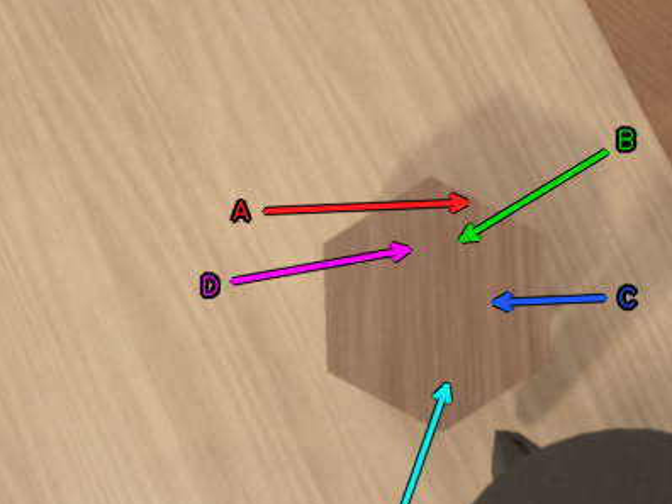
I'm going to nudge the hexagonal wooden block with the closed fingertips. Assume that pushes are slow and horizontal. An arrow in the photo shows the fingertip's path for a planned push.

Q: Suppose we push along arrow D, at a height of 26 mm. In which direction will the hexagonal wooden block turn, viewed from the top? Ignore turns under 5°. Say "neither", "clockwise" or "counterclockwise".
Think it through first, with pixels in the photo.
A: The push goes from (233, 281) to (407, 249).
In the photo, it goes mostly right.
The center of mass is at (433, 302).
The push's line passes above the center of mass.
Pushing right, above the center of mass, turns it clockwise.
Answer: clockwise
